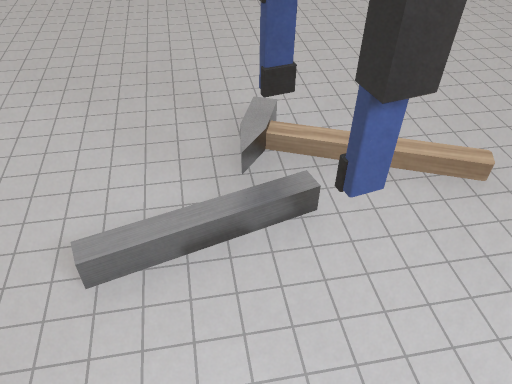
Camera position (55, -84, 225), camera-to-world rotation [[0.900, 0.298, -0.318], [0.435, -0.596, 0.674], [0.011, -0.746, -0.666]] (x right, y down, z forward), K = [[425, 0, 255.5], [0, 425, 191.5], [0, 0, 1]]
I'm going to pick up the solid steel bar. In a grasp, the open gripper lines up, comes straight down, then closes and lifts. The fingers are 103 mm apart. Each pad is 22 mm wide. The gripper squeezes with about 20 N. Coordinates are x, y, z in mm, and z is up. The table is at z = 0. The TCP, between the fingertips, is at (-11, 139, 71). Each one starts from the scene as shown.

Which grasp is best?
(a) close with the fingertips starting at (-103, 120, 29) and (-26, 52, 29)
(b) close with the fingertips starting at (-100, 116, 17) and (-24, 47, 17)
(b)

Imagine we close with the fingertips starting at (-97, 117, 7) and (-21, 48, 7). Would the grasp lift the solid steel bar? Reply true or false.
true

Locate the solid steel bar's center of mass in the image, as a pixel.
(206, 224)

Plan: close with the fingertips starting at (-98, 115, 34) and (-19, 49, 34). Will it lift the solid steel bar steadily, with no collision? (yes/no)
no

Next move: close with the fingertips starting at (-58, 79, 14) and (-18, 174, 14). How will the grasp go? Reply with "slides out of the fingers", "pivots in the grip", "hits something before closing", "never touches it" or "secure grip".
hits something before closing

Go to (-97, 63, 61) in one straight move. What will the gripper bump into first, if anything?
Nothing
